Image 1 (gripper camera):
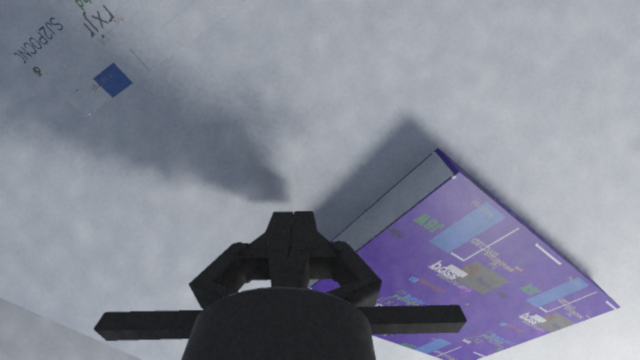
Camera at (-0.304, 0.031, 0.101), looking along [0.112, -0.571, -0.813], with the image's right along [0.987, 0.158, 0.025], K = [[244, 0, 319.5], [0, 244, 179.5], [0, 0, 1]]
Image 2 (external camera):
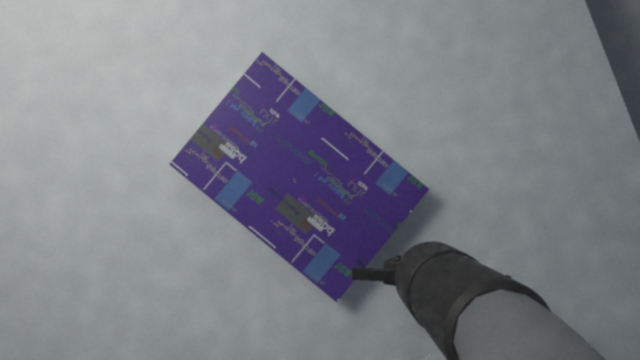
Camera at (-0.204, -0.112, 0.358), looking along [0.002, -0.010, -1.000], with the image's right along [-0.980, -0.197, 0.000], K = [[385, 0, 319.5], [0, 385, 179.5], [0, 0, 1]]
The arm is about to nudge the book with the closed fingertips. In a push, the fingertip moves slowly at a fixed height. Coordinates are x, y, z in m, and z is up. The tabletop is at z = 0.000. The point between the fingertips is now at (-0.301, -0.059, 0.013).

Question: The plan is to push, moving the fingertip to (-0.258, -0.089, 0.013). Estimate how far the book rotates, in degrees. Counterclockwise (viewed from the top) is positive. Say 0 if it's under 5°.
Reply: 0
